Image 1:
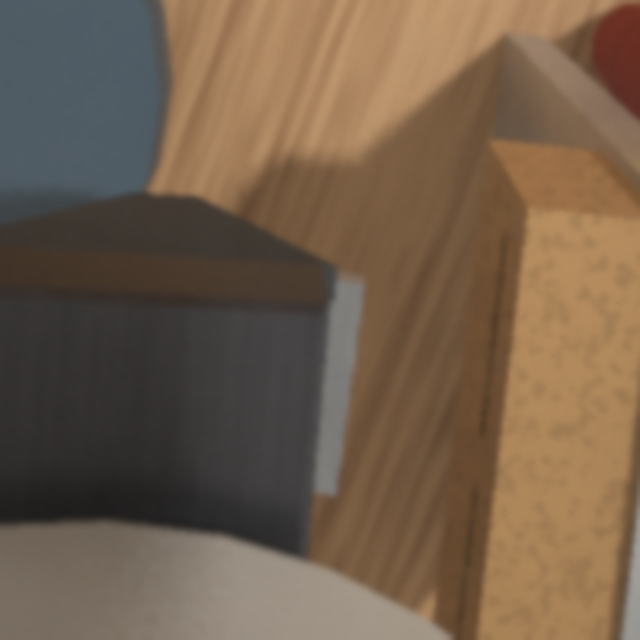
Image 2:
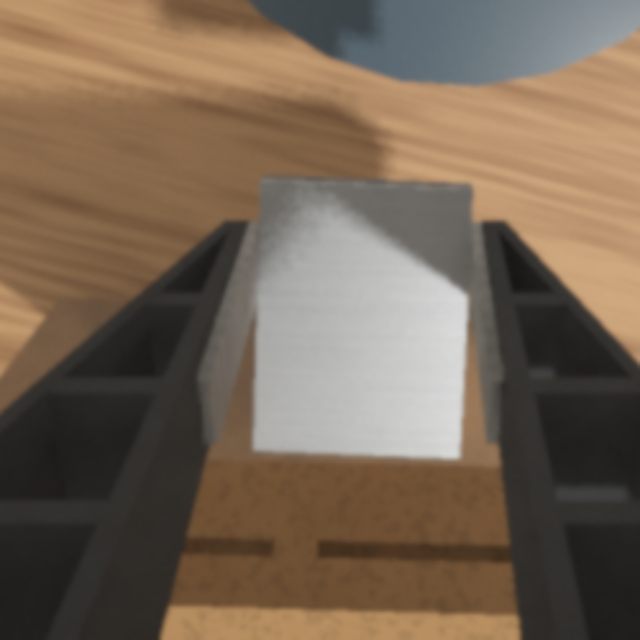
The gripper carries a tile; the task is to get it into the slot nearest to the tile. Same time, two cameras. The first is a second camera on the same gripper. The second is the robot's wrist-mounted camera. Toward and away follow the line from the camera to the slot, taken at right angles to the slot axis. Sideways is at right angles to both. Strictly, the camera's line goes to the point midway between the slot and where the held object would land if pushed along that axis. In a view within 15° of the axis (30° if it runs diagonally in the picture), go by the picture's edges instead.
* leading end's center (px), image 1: (350, 386)
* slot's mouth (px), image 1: (493, 337)
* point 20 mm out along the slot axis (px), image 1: (350, 321)
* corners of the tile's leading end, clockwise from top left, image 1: (365, 277), (337, 484), (335, 496), (364, 285)
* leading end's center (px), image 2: (356, 449)
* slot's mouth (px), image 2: (414, 551)
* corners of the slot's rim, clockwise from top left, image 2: (317, 540), (512, 545), (514, 563), (315, 557)
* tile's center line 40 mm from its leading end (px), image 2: (367, 186)
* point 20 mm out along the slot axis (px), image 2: (417, 442)
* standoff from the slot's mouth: 19.0 mm
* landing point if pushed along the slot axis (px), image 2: (357, 553)
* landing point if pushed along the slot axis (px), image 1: (487, 401)

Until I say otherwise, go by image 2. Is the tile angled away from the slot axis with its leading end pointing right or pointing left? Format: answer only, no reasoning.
left

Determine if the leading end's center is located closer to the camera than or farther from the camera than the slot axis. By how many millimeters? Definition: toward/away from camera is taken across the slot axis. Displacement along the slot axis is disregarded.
closer, 0.3 mm

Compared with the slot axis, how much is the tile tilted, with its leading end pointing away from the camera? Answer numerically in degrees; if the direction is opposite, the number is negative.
-8

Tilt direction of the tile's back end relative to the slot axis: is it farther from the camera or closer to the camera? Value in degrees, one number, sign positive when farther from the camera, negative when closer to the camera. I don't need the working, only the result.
8

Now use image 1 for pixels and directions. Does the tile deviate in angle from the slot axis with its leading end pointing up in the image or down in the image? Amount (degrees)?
down, 5°

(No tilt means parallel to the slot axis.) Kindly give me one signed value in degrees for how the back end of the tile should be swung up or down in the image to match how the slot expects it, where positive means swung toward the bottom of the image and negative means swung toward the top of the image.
+5°
